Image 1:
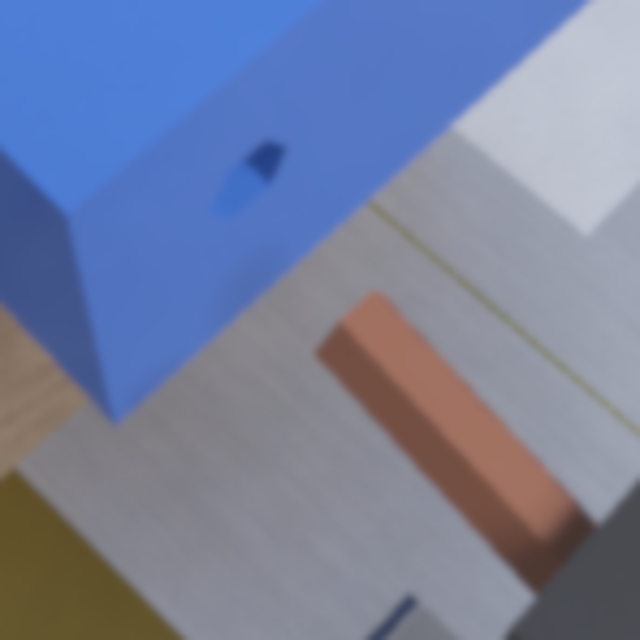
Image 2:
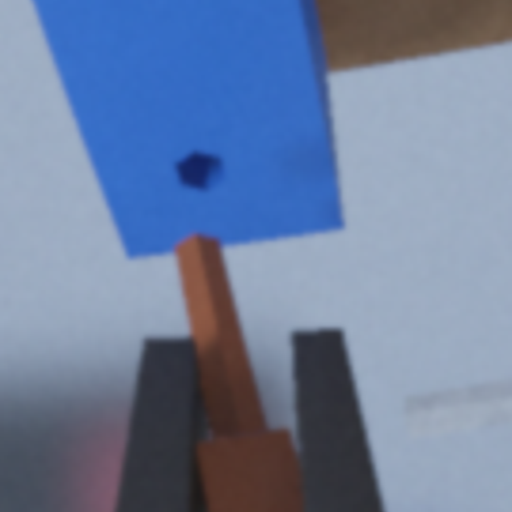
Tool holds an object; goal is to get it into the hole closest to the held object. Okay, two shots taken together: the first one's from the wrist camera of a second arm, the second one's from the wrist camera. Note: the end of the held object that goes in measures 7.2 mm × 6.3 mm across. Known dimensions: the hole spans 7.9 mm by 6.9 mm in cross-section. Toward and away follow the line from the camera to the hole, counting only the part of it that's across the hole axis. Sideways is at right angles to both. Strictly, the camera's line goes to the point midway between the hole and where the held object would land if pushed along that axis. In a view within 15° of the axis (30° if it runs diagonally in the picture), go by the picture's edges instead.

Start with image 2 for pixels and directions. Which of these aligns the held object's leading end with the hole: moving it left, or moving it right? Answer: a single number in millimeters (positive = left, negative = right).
+0.3

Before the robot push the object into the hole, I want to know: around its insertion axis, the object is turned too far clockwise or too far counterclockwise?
Too far clockwise

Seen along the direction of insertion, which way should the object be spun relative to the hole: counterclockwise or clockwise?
It should be spun counterclockwise.

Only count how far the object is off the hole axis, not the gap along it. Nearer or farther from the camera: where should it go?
nearer

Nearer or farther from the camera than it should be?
farther

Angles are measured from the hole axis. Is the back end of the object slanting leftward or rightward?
It slants rightward.

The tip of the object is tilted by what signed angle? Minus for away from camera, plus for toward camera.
-2.9°

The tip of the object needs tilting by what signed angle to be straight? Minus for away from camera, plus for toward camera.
+2.9°
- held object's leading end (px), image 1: [348, 322]
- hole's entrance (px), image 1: [249, 179]
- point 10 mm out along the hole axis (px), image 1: [341, 267]
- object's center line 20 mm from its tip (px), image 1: [545, 536]
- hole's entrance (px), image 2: [200, 171]
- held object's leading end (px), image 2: [198, 251]
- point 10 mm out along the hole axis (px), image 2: [198, 218]
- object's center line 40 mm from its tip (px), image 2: [253, 493]
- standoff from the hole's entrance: 13.7 mm
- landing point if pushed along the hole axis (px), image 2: [201, 186]
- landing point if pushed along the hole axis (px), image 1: [221, 200]
